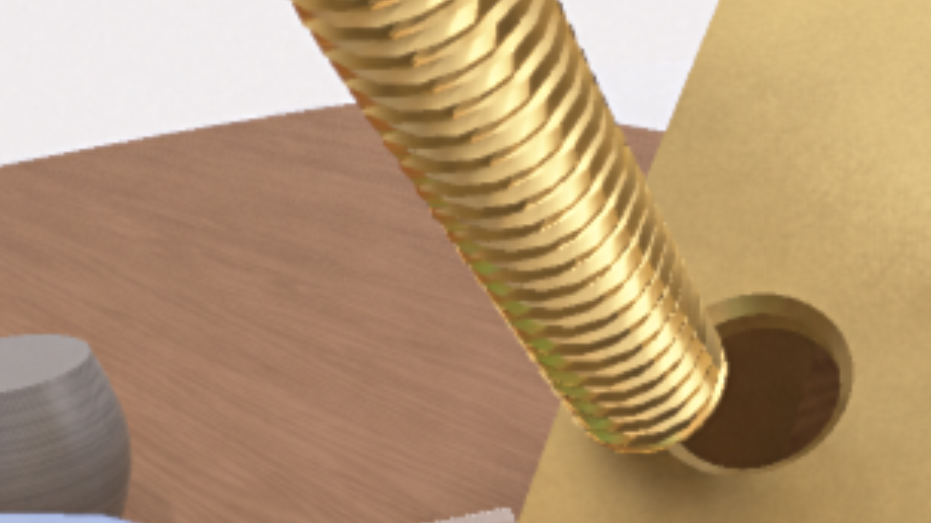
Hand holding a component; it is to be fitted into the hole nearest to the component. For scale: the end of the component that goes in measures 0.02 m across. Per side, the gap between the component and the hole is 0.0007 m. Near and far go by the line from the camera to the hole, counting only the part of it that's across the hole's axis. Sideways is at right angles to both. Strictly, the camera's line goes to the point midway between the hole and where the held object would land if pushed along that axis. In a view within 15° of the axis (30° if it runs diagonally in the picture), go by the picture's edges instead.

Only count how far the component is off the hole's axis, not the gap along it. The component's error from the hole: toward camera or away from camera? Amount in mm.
Away from camera, 5.1 mm.

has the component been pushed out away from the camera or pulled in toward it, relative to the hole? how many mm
pushed out away from the camera, 5.1 mm

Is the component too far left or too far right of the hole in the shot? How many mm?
Left, 10.7 mm

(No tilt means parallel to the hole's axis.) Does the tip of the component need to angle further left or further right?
Further left

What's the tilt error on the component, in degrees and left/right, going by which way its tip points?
2° right

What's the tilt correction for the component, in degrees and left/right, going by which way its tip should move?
2° left
